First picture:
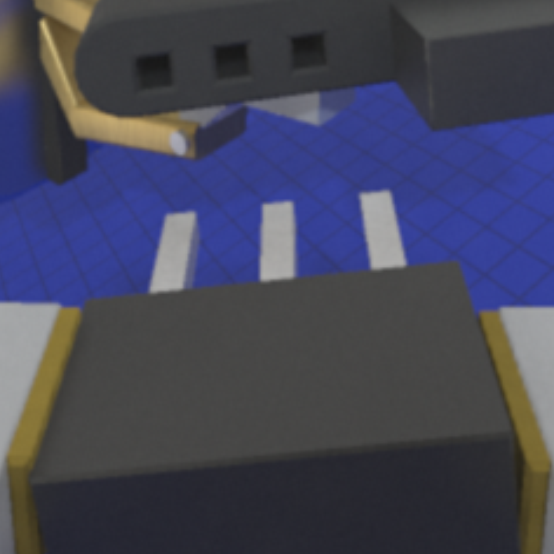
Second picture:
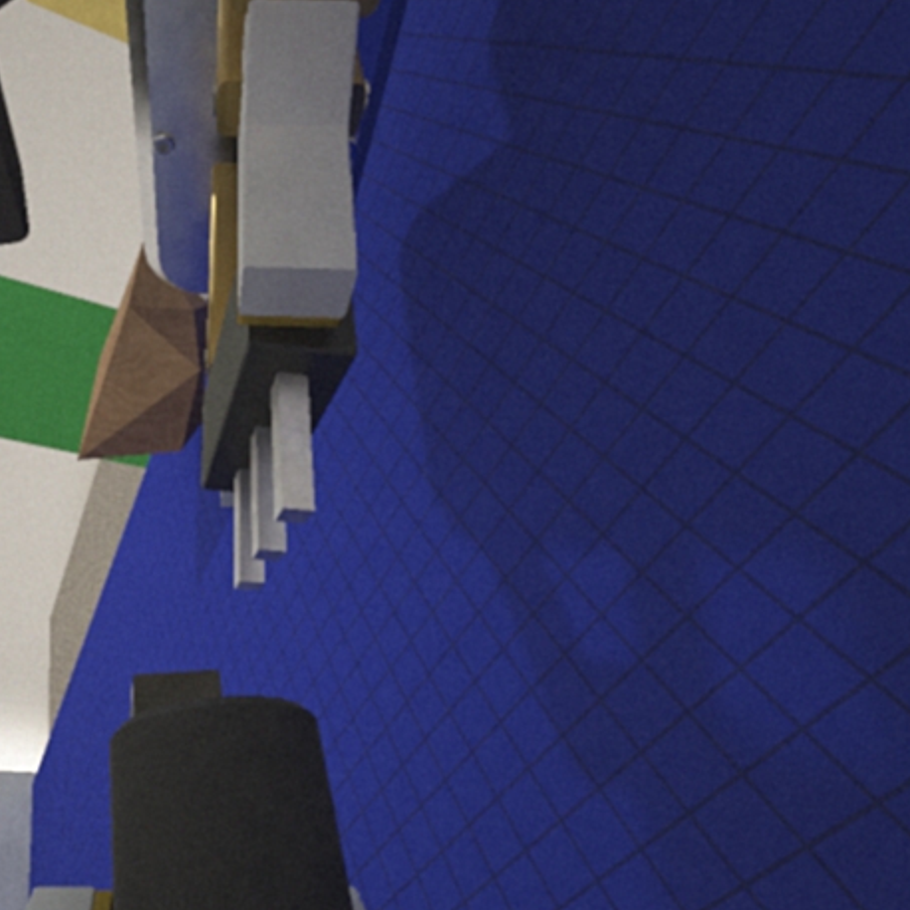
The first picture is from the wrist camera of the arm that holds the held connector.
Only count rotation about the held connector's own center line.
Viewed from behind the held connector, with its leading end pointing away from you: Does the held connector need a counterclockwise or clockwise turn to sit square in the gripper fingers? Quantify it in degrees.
clockwise, 7 degrees
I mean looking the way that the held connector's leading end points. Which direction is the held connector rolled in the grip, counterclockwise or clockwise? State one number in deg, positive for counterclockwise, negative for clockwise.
7
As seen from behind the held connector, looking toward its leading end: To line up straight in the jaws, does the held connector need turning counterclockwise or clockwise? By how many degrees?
clockwise, 7 degrees
